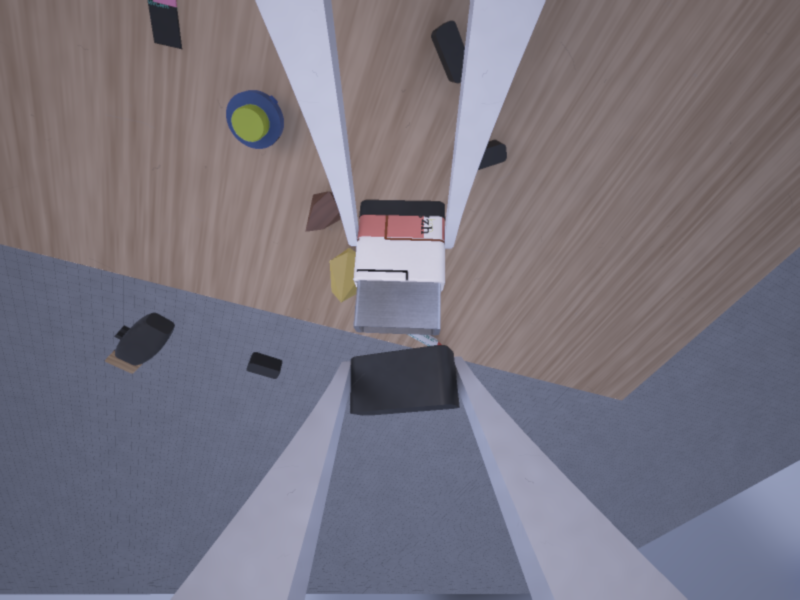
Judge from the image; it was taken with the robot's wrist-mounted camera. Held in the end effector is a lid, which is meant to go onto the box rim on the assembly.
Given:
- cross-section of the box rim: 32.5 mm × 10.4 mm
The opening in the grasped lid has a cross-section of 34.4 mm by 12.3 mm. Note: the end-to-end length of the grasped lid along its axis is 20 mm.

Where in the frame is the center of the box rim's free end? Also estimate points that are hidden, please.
[397, 330]
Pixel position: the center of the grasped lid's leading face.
[401, 355]
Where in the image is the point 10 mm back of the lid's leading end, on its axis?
[402, 382]
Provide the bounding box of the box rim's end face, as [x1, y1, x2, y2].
[352, 325, 441, 335]
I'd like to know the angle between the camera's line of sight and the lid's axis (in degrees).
76
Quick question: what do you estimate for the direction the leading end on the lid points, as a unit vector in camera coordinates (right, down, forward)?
[-0.04, -0.91, 0.41]
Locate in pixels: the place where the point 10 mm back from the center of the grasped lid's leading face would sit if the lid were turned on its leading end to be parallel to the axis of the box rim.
[400, 383]
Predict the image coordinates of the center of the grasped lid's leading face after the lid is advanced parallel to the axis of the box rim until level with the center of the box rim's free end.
[402, 331]
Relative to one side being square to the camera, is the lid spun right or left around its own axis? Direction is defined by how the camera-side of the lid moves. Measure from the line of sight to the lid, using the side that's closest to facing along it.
Left
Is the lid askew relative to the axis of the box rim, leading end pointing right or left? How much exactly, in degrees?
5° left
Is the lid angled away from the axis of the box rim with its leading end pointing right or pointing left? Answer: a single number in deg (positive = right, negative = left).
-5
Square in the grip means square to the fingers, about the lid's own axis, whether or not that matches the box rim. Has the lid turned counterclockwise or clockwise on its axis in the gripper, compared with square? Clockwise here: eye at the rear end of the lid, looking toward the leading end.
Counterclockwise
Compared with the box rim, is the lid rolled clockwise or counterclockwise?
Counterclockwise
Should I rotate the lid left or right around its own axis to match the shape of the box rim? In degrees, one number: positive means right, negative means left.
19
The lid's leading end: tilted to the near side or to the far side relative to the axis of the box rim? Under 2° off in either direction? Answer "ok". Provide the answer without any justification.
Far side
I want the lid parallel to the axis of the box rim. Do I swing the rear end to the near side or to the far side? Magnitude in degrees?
5° to the far side
